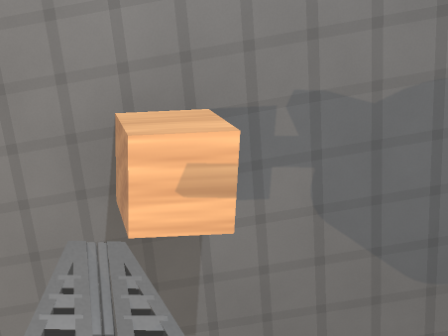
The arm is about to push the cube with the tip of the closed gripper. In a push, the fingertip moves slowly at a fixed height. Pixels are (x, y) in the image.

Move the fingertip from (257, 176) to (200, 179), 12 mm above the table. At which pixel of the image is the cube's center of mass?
(170, 169)

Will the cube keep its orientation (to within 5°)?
No.
